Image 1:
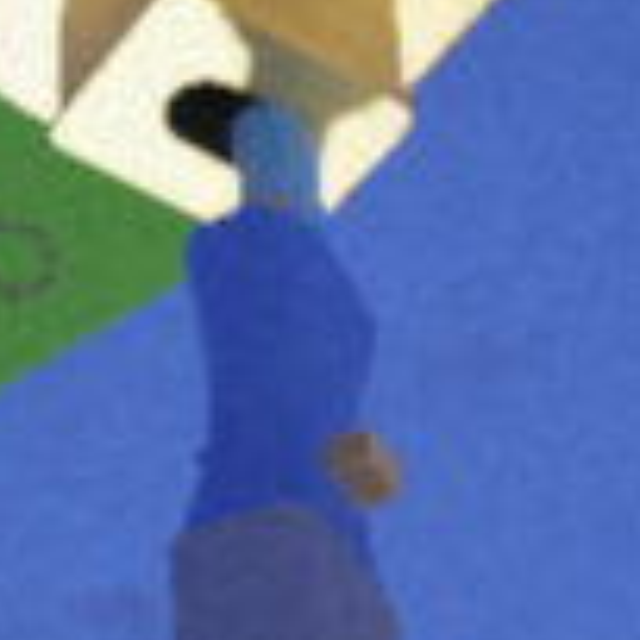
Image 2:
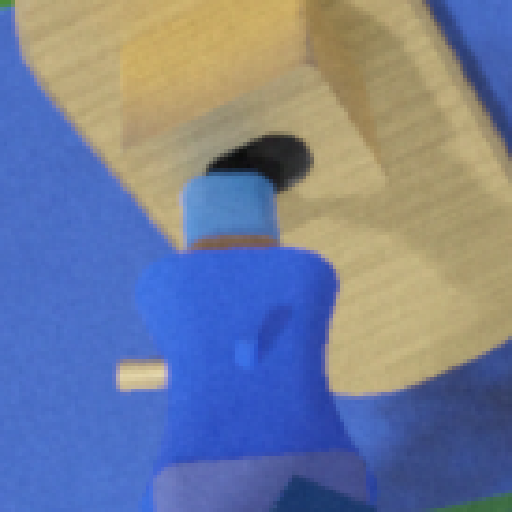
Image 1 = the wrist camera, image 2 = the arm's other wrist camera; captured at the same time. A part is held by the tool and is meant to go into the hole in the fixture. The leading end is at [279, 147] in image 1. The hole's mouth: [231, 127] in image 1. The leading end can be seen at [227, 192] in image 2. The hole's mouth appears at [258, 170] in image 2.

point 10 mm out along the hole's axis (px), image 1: [236, 270]
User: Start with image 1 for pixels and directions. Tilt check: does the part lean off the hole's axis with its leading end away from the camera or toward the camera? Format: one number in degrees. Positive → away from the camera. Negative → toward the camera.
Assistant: 0
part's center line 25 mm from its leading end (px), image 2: [257, 462]
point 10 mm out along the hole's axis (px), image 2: [270, 266]
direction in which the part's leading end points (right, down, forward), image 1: [-0.03, -0.82, 0.57]
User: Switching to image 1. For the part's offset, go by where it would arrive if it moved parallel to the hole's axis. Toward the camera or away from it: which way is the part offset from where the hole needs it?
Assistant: Away
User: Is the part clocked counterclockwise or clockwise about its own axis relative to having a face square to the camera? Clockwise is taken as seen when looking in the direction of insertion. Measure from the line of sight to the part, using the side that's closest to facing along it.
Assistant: counterclockwise
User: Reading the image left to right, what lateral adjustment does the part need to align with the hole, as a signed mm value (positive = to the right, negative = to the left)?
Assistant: -2.3 mm
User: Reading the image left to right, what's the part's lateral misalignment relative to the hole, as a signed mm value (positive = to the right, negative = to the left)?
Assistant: +2.3 mm
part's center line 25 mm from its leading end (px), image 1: [286, 535]
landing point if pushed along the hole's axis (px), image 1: [279, 144]
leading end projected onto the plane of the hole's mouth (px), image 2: [227, 191]
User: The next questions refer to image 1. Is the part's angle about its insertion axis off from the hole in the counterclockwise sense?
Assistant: No.
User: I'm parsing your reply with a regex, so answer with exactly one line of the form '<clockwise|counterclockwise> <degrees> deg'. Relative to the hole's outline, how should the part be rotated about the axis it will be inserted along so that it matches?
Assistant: counterclockwise 29 deg
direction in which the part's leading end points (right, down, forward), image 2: [-0.23, -0.65, 0.72]
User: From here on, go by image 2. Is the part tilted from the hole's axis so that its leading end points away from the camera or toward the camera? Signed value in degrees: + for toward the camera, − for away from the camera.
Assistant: -1
